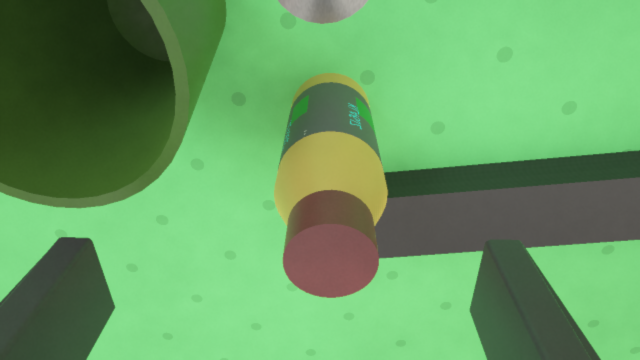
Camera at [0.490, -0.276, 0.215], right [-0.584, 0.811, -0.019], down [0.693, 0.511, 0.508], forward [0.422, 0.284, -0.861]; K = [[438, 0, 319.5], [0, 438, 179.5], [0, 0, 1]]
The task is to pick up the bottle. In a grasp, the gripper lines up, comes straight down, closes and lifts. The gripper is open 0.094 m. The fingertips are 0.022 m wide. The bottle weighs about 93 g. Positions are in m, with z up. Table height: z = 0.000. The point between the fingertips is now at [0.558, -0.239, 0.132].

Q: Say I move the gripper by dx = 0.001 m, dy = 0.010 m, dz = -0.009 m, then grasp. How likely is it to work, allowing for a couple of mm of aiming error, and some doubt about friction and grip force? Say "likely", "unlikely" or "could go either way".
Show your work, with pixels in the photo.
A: Open fingertips: [153, 270] and [490, 272]
Their height above the table: 0.122 m
Way in: clear.
Between the pads: nothing. They close 0.005 m short of it.
Answer: unlikely
